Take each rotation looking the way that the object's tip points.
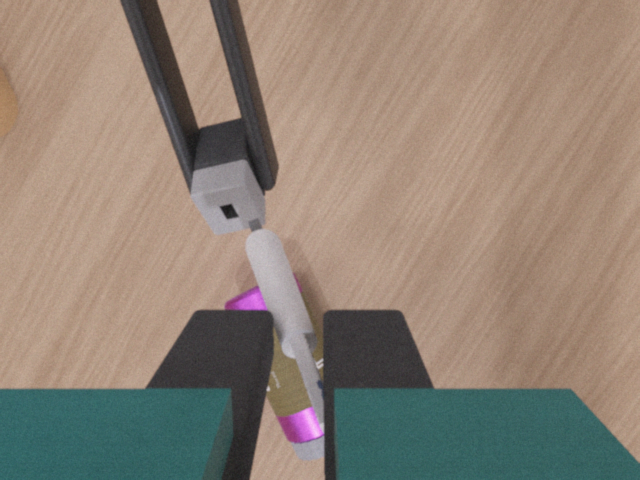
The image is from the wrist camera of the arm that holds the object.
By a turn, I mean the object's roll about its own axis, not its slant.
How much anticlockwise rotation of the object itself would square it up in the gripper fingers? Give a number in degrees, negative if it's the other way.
-11
